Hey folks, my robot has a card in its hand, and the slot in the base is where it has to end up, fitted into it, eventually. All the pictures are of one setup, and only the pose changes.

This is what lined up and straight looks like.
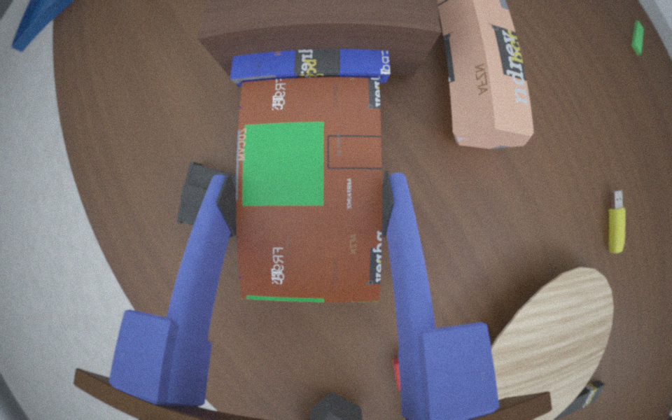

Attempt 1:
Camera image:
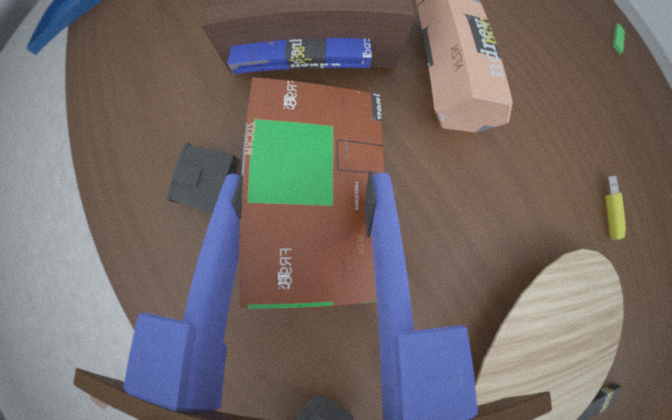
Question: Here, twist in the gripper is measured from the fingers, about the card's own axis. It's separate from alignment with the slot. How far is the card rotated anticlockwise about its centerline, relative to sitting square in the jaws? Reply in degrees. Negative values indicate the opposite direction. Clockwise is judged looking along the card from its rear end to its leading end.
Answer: -17

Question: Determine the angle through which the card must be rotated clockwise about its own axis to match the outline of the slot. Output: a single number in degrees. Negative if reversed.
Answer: -17
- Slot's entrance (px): (298, 63)
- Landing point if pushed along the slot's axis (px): (319, 62)
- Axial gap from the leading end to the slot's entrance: 11.7 mm

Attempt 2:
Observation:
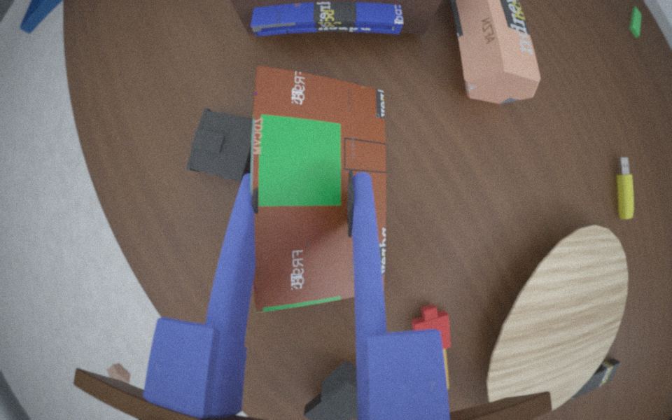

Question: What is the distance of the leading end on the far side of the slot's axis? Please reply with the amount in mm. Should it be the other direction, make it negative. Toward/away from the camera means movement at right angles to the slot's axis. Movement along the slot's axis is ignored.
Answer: 2.6

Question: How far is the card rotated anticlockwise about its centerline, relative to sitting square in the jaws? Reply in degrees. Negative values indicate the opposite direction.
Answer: -27

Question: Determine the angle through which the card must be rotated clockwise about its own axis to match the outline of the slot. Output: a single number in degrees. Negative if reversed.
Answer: -28
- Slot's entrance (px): (326, 26)
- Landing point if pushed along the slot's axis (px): (327, 29)
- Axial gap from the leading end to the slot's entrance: 23.7 mm

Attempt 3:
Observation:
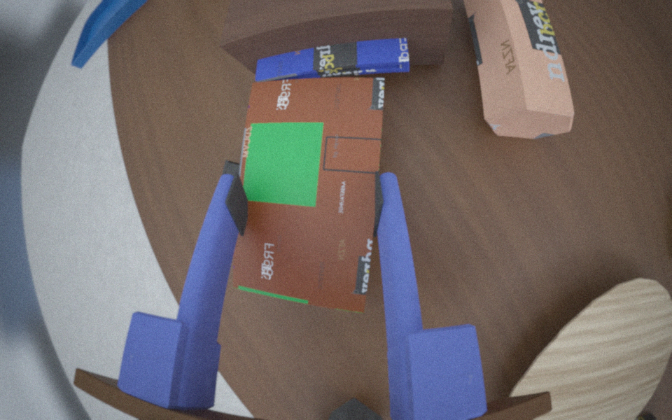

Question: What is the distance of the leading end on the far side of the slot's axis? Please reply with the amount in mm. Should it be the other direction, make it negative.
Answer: 0.4

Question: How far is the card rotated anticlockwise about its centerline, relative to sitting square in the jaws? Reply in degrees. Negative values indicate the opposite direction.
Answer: 12

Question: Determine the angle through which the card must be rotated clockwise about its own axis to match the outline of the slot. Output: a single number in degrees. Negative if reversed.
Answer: -3
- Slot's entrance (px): (329, 73)
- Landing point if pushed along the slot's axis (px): (314, 73)
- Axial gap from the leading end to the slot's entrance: 2.4 mm

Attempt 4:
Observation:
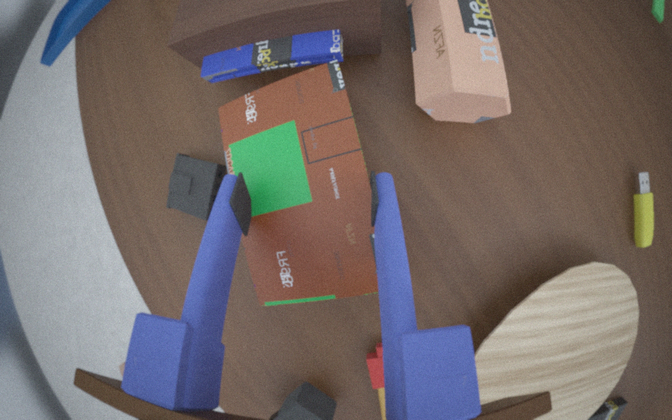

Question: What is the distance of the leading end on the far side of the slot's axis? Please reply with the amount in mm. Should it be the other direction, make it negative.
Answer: -1.4

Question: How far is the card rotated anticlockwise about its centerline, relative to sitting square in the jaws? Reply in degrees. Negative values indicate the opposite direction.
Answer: 14

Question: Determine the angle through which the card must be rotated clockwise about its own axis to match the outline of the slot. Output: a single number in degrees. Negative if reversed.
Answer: 5
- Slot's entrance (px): (266, 66)
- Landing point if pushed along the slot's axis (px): (273, 65)
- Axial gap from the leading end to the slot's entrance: 8.5 mm

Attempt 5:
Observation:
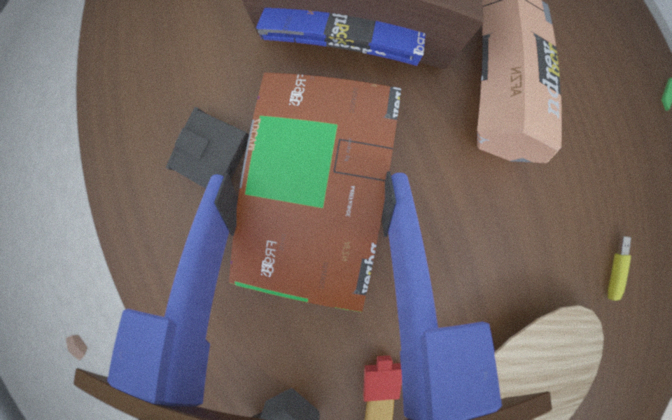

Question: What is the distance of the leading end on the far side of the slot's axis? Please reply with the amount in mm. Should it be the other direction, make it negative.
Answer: 8.9

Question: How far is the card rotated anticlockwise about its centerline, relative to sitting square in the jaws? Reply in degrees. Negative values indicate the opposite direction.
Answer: 4

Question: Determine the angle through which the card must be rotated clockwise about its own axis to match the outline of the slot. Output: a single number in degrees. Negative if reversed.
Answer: 4
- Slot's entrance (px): (337, 42)
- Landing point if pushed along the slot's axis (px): (336, 54)
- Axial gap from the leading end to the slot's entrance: 11.2 mm

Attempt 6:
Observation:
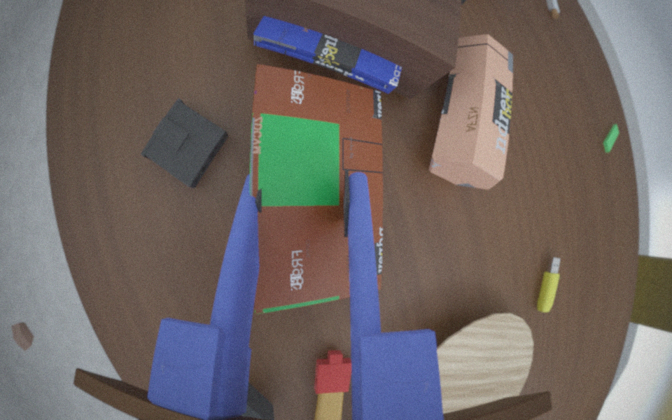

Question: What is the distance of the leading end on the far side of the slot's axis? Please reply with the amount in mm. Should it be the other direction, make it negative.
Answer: -2.1

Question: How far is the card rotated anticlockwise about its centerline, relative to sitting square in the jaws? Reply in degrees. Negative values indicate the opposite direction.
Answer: -30

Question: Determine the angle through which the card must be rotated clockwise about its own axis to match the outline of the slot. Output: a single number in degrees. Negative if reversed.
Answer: -17
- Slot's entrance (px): (324, 62)
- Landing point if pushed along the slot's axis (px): (331, 61)
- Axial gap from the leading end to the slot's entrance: 8.1 mm

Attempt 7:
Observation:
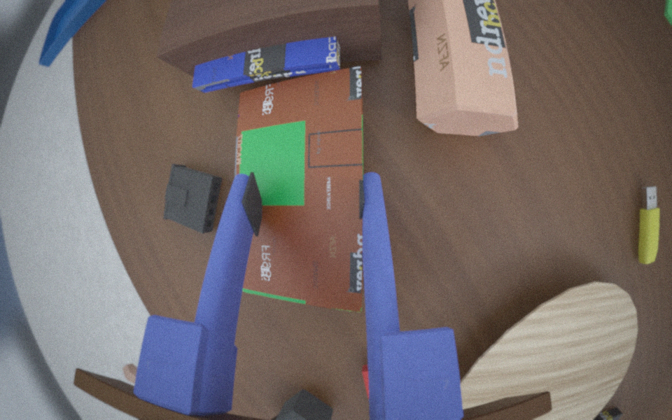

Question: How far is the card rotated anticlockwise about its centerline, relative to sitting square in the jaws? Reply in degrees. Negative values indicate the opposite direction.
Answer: 21

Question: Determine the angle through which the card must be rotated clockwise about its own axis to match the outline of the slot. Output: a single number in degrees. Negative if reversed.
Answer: 10
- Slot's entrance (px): (259, 76)
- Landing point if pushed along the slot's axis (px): (293, 77)
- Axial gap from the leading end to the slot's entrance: 0.8 mm
